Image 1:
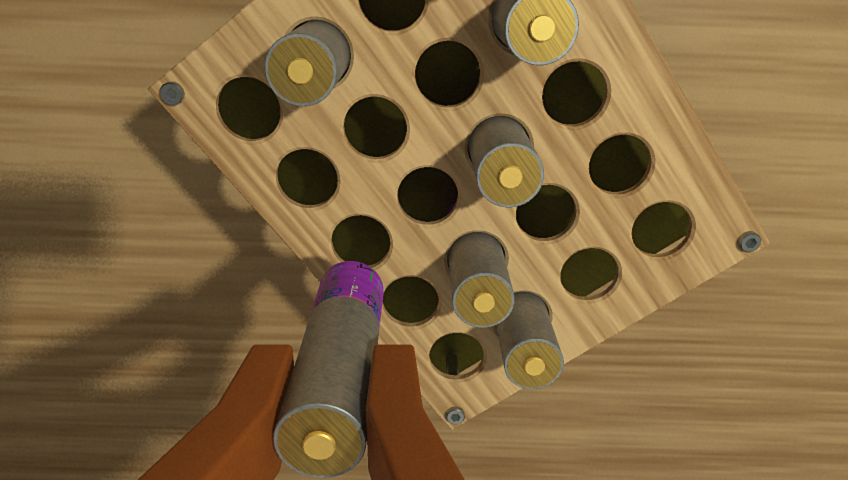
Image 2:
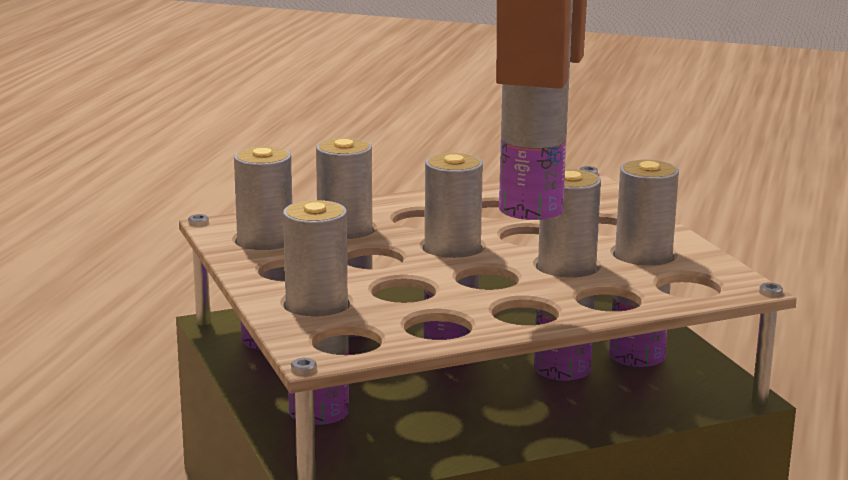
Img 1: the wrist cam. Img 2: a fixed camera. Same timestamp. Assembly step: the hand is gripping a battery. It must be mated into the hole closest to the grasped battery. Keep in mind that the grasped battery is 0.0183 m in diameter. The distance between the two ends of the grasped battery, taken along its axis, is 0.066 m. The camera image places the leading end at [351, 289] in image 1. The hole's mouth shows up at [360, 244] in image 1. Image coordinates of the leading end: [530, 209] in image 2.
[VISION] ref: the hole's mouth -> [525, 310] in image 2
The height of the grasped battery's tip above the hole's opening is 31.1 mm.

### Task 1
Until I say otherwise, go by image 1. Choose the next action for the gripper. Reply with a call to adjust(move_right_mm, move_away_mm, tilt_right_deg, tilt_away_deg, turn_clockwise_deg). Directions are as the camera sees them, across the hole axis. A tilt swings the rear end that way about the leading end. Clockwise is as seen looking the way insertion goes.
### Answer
adjust(-0.3, -0.5, 0, 0, 0)
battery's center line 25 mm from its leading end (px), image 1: [342, 335]
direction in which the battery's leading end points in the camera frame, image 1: [0.00, -0.40, 0.92]
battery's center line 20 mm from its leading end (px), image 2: [533, 142]
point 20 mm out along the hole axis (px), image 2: [527, 246]
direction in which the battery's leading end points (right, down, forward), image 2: [-0.01, 0.93, 0.36]
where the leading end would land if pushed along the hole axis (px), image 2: [527, 310]
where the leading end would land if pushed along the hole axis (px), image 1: [361, 245]
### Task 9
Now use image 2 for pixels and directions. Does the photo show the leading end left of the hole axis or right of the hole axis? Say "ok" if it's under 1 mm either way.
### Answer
ok
